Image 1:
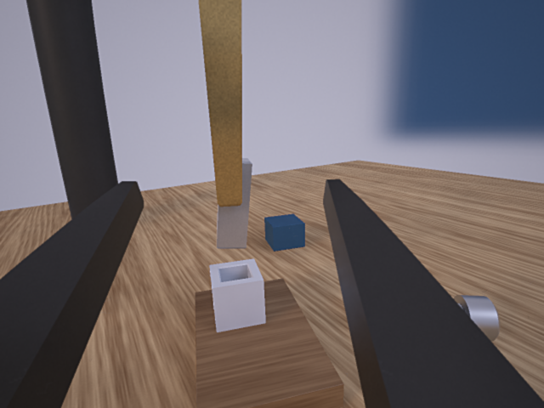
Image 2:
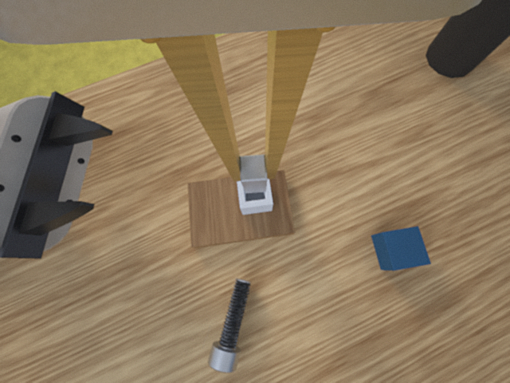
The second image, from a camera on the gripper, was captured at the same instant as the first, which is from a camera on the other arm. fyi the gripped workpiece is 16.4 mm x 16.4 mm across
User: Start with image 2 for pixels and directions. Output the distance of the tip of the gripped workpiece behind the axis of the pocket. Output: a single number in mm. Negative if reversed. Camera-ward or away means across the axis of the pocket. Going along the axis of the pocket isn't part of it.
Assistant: +1.1
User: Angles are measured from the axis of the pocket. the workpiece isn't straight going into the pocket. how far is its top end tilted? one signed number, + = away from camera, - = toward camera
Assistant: -7°
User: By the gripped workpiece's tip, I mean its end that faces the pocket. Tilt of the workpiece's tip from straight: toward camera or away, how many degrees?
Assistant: Away, 7°
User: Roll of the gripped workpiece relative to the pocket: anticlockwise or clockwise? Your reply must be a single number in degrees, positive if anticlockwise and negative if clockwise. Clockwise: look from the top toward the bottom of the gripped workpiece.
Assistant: -4
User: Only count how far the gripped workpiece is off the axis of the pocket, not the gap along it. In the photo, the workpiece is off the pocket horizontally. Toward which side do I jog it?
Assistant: The left side
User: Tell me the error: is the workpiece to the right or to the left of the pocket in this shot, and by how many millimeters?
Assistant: To the right, 1.3 millimeters
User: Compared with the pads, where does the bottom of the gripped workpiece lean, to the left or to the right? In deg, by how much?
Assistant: right, 1°
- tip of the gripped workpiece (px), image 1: (230, 243)
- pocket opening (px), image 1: (235, 272)
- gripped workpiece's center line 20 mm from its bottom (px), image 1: (232, 210)
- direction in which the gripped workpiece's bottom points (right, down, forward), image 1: [-0.09, 0.96, 0.25]
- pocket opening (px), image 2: (254, 190)
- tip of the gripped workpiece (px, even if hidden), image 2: (255, 182)
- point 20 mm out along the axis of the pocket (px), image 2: (253, 183)
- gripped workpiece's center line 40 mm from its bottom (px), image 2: (253, 171)
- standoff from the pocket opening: 17.8 mm
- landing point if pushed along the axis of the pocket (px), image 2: (255, 189)
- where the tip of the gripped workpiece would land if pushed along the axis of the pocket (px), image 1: (232, 271)
